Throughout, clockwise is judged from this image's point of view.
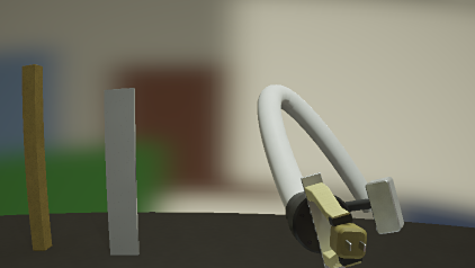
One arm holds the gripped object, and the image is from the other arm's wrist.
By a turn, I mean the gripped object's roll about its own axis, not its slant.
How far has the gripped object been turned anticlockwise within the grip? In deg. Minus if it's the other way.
-19

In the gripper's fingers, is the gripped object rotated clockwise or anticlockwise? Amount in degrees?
clockwise, 19 degrees
